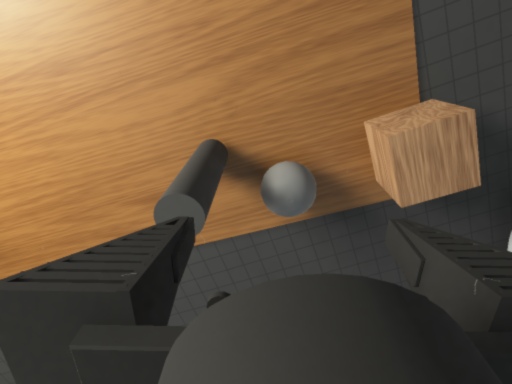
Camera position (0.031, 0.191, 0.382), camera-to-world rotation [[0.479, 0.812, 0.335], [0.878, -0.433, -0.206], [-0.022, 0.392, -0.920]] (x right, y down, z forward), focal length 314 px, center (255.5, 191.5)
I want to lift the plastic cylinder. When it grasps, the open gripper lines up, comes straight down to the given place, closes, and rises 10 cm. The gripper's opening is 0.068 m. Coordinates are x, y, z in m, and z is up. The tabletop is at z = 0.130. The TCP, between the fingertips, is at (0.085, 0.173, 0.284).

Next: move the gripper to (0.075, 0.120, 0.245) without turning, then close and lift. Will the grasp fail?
Yes
